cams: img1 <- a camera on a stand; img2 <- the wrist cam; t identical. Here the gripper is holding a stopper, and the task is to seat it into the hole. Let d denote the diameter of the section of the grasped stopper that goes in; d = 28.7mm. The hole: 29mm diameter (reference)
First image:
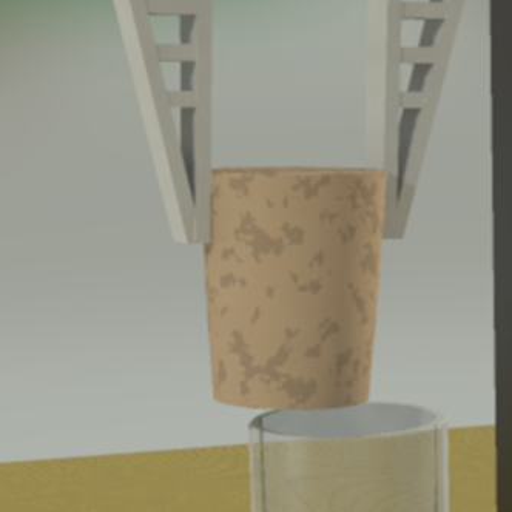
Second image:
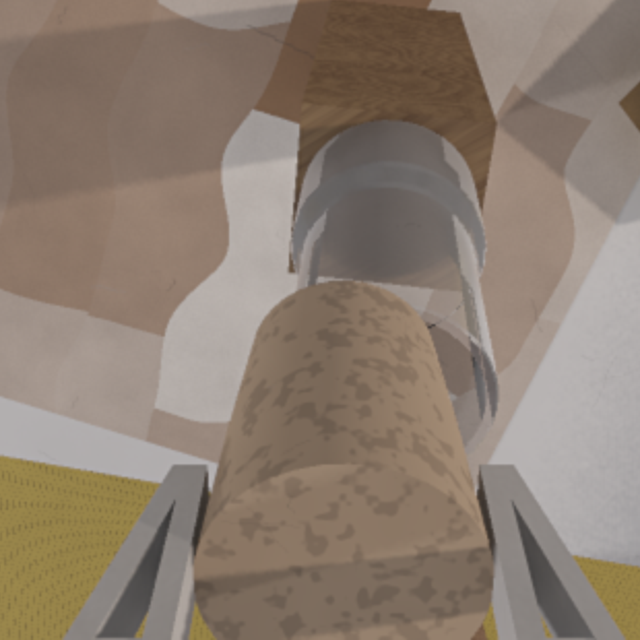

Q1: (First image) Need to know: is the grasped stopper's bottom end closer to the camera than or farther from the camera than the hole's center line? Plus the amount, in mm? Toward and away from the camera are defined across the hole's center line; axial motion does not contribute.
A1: farther, 5.4 mm

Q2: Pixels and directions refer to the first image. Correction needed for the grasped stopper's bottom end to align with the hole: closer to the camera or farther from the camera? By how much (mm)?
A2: closer, 5.4 mm

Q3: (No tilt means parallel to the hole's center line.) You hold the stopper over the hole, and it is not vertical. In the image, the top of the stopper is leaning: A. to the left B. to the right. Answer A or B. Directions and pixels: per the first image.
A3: B

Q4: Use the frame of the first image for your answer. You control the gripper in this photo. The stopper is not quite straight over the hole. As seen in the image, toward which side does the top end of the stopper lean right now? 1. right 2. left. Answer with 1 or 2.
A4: 1

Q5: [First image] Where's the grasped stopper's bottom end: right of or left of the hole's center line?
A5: left

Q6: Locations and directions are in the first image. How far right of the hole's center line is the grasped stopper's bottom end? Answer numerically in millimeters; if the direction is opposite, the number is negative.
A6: -9.2

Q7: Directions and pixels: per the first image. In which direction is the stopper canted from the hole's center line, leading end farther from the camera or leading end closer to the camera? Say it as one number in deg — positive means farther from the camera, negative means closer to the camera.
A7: -2

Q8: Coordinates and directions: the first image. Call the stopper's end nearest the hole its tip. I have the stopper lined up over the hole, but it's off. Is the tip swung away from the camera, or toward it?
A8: Toward the camera.
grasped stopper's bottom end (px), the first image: (290, 398)
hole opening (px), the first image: (347, 418)
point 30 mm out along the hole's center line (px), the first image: (341, 235)
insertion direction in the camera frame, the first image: [0.04, 0.97, 0.23]
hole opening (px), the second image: (387, 398)
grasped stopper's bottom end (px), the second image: (342, 360)
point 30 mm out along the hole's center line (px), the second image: (387, 567)
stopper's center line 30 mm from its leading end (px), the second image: (343, 525)
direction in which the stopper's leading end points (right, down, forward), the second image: [0.00, -0.35, 0.94]
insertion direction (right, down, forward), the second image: [0.05, -0.36, 0.93]
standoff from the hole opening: 2.8 mm
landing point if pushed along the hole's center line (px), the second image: (343, 348)
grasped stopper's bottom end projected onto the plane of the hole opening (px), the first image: (291, 414)
